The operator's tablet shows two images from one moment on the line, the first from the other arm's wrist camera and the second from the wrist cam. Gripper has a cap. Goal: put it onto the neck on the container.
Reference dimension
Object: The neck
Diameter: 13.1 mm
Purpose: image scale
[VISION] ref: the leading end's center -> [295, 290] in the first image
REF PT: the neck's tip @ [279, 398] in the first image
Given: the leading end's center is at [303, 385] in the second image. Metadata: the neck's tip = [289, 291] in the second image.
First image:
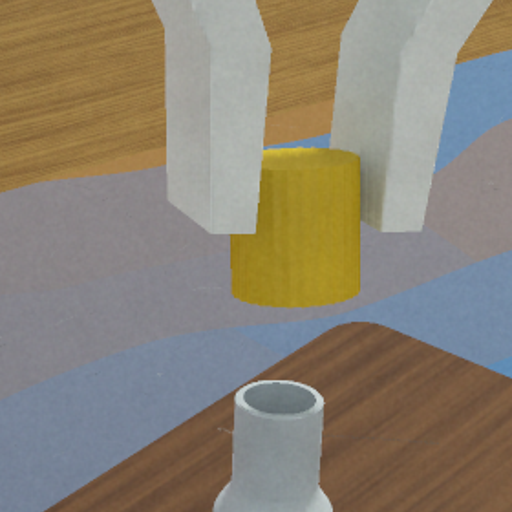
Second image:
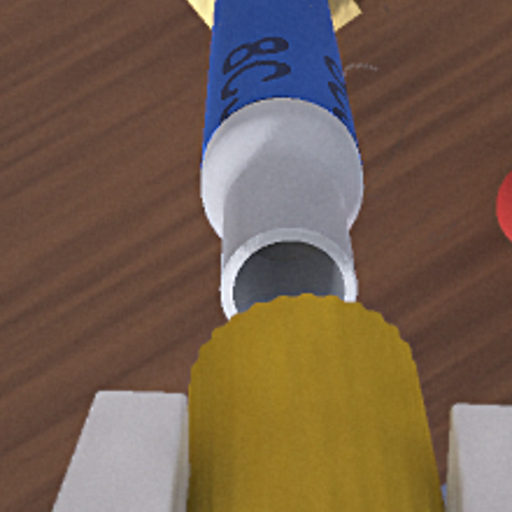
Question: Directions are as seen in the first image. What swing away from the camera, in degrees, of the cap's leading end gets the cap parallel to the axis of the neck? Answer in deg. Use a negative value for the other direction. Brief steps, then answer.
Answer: Leading end at [295, 290]
10 mm back along its center line: [294, 220]
If it were straight, that would be at [299, 222]
The difference has a component of 2.9 px away from the camera
At about 2.39 px/mm, that's 2.9 / 2.39 = 1.2 mm
Its back end leans asin(1.2 / 10) = 7° that way, so its leading end points toward the camera
So: 7
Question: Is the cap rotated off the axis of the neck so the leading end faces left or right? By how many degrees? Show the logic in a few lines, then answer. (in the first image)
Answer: Leading end at [295, 290]
10 mm back along its center line: [294, 220]
If it were straight, that would be at [299, 222]
The difference has a component of 5.1 px left
At about 7.36 px/mm, that's 5.1 / 7.36 = 0.7 mm
Its back end leans asin(0.7 / 10) = 4° that way, so its leading end points right
So: right, 4 degrees
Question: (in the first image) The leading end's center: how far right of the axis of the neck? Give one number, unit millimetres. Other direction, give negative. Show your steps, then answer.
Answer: Leading end at [295, 290], neck at [279, 398]
Gap along the axis ≈ 18.8 mm
Pushed straight on, it lands at [288, 411]
Its miss has a component of 9.8 px right
Scale that way ≈ 6.89 px/mm
Offset = 9.8 / 6.89 = 1.4 mm
So: 1.4
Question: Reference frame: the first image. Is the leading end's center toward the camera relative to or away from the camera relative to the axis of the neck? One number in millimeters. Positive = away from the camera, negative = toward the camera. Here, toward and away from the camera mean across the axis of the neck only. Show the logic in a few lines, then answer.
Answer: The first image: leading end at [295, 290], neck at [279, 398]
The second image: leading end at [303, 385], neck at [289, 291]
Let g be the gap along the axis, d the offset away from the first image's camera, and s the offset to the right in the first image
s ≈ 1.4 mm
In the first image it looks 15.0 mm out along the axis: 0.9 g + 0.44 d = 15.0
In the second image it looks 6.8 mm out along the axis: 0.56 g + 0.74 d - 0.37 s = 6.8
Solving: g = 18.8 mm, d = -4.3 mm
So: -4.3
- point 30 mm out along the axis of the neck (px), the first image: [290, 203]
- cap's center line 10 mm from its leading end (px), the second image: [313, 502]
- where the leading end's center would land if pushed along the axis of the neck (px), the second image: [293, 248]
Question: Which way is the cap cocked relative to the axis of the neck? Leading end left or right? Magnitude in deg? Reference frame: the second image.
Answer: left, 1 degree
